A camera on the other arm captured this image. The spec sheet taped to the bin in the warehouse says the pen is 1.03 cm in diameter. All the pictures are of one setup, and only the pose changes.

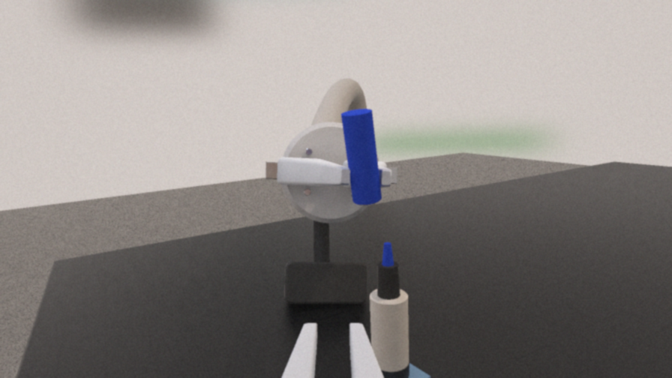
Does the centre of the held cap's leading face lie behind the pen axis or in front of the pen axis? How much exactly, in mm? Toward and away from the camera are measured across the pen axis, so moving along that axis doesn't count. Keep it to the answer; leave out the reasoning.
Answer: 5.9 mm behind

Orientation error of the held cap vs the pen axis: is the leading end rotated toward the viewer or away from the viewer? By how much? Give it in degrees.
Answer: 9° away
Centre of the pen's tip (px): (387, 243)
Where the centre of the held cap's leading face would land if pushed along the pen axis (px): (368, 239)
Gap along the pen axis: 18.4 mm

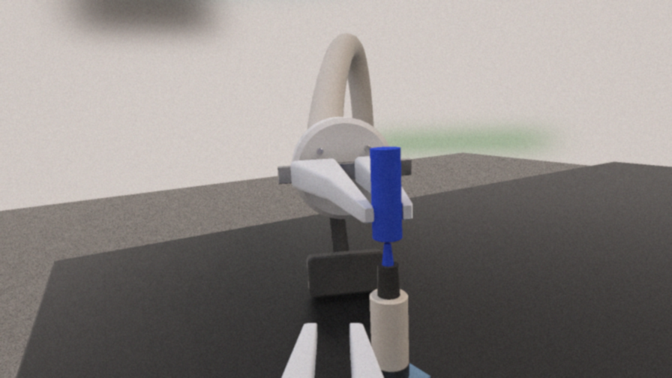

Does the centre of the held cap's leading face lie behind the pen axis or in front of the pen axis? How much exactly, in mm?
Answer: 0.0 mm

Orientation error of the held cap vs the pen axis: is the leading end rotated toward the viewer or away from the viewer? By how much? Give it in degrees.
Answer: 0°
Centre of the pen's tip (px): (387, 243)
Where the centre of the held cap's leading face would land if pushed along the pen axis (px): (387, 243)
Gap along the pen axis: 2.5 mm

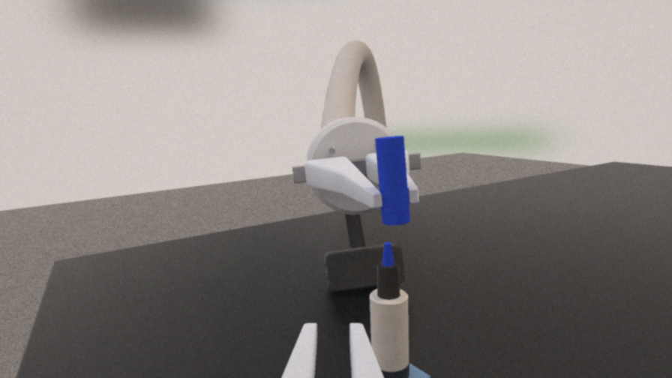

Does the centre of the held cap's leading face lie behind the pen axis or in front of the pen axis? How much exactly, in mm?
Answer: 13.3 mm behind

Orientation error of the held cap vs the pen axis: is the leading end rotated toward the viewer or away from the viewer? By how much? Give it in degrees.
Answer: 1° toward
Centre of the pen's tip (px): (387, 243)
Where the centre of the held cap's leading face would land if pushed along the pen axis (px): (396, 234)
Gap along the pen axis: 6.0 mm

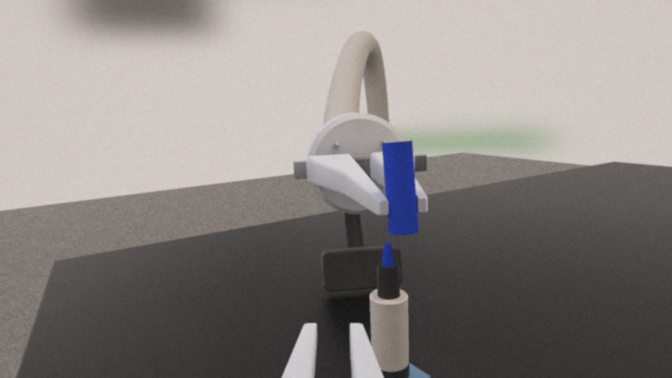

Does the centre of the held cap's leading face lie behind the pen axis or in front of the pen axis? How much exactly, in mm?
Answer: 1.6 mm behind

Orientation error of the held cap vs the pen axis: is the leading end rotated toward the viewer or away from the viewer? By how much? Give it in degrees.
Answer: 5° toward
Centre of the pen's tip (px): (387, 243)
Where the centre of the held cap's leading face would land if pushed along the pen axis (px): (403, 242)
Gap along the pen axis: 4.7 mm
